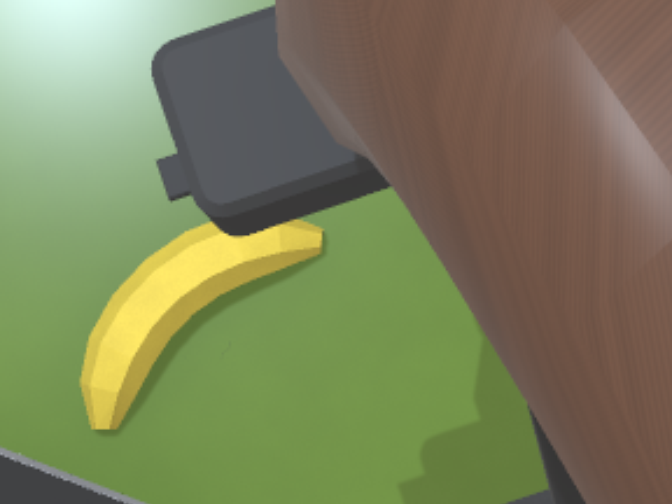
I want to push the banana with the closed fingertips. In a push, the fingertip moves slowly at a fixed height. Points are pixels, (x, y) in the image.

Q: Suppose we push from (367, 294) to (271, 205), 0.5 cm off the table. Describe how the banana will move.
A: It slides, and turns counterclockwise by about 30° (seen from above).
